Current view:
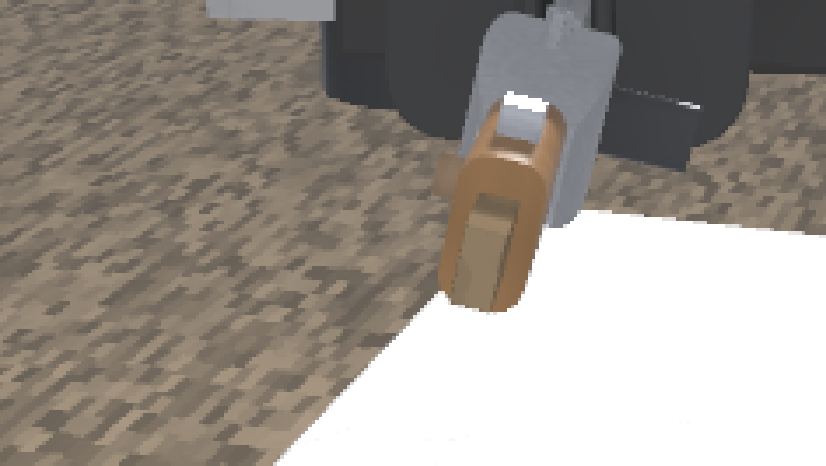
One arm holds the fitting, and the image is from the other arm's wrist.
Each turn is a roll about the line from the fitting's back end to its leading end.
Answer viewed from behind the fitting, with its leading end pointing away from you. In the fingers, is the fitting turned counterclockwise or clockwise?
Counterclockwise
